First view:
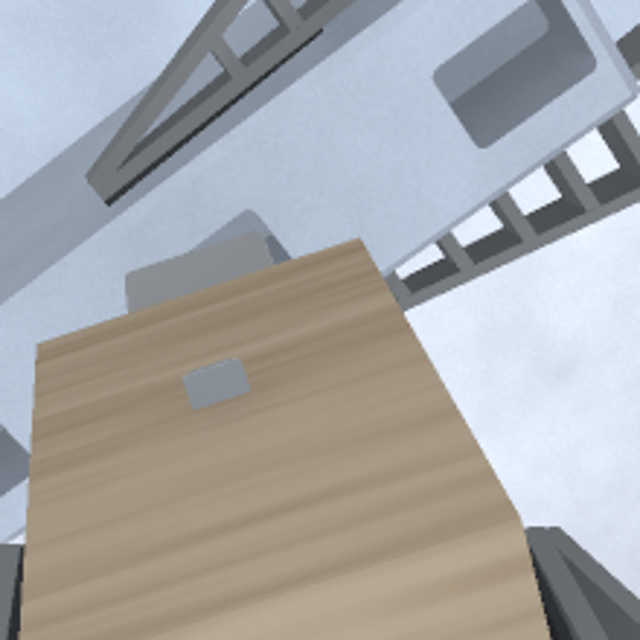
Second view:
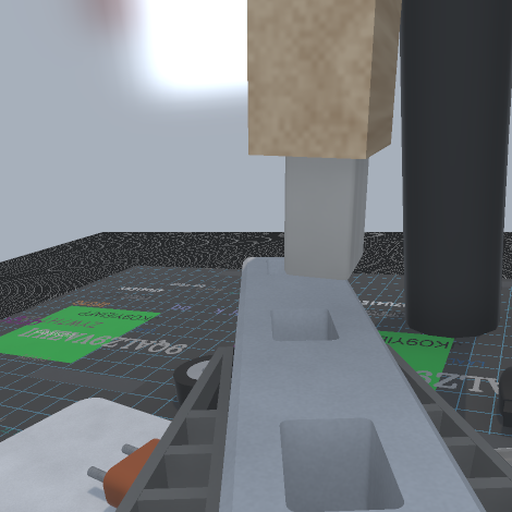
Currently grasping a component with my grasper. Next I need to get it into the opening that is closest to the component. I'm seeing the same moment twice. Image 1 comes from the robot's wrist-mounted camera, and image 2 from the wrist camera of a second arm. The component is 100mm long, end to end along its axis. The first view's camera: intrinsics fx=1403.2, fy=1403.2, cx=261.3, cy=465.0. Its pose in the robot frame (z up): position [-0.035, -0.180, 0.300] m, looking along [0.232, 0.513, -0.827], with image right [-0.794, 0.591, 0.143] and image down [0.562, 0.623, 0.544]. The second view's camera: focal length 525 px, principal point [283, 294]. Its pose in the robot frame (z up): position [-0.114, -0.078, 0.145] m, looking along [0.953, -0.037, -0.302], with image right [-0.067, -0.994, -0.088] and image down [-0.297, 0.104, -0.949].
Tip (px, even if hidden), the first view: [206, 294]
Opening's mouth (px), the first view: [224, 282]
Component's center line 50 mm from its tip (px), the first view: [242, 444]
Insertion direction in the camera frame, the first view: [-0.10, -0.49, 0.87]
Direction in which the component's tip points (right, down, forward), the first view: [-0.12, -0.46, 0.88]
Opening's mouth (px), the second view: [302, 323]
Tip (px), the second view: [325, 265]
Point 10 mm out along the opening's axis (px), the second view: [303, 284]
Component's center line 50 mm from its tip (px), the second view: [334, 30]
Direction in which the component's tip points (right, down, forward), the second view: [-0.01, 0.94, 0.34]
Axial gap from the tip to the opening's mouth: 14.4 mm
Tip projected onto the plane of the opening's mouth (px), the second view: [324, 322]
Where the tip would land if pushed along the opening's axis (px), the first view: [200, 259]
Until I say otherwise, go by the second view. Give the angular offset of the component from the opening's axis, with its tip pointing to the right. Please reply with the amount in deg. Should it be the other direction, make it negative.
-1
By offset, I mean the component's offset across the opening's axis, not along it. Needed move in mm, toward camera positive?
1.2 mm
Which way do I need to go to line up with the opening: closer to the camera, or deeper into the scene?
Closer to the camera.
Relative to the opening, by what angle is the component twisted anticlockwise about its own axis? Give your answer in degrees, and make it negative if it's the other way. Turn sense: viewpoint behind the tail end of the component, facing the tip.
-20
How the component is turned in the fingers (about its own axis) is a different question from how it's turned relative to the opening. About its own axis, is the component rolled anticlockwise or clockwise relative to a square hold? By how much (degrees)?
Anticlockwise, 17°
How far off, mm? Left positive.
-5.3 mm
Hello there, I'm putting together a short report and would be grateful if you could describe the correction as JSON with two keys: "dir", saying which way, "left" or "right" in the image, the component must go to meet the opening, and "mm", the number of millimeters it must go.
{"dir": "left", "mm": 5.3}
